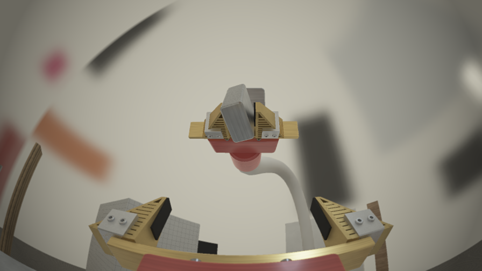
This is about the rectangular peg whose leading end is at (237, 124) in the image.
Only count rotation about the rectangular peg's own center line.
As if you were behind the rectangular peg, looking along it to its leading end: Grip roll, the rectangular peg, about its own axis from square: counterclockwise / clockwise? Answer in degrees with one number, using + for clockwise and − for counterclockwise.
16.3
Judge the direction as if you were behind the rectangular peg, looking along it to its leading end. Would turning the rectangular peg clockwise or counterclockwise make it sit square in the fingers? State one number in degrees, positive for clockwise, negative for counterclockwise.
-16.3
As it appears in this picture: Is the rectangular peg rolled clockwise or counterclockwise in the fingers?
counterclockwise
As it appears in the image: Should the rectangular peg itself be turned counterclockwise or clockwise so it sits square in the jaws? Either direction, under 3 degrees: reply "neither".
clockwise
